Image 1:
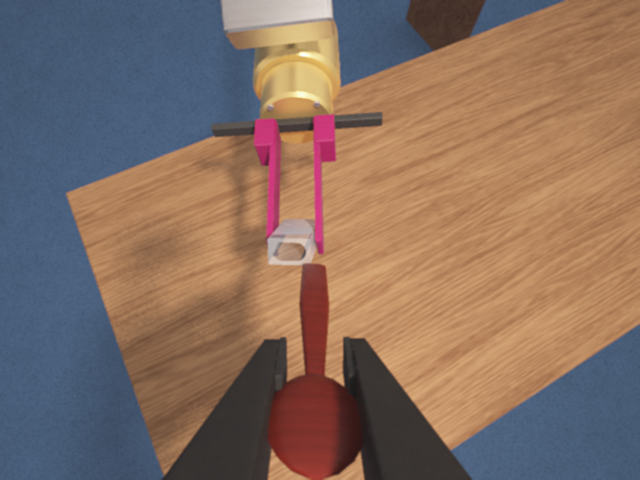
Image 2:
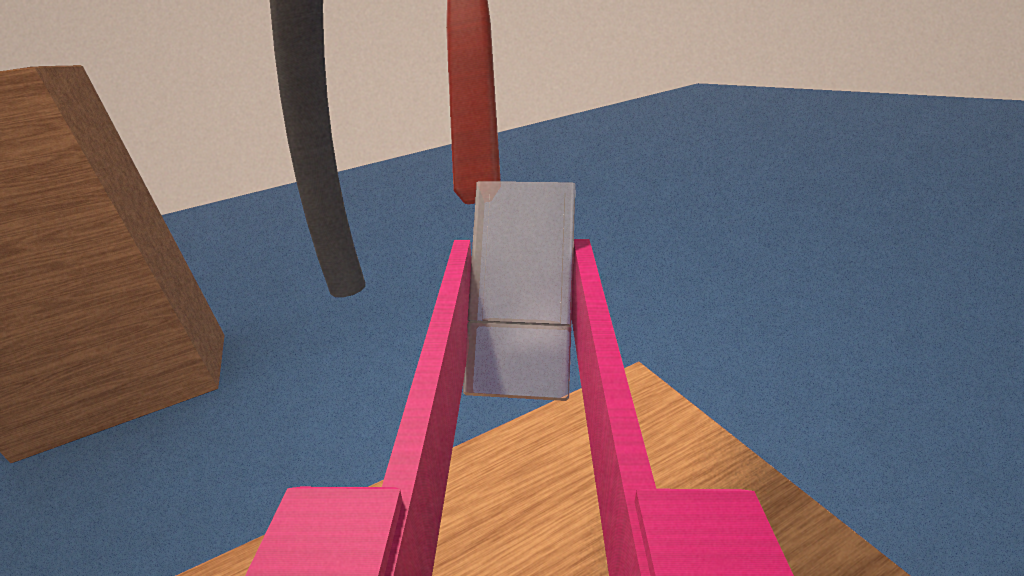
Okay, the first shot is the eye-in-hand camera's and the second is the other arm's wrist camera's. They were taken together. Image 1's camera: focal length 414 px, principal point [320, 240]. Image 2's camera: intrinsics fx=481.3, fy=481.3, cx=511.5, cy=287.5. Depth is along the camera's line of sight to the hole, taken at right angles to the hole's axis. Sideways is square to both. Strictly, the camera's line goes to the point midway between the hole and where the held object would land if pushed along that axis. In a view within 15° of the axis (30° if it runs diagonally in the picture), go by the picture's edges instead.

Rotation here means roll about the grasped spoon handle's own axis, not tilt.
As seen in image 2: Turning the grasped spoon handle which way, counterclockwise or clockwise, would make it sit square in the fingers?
Clockwise

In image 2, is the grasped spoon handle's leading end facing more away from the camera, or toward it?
Toward

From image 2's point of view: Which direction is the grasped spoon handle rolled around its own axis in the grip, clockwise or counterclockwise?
Counterclockwise
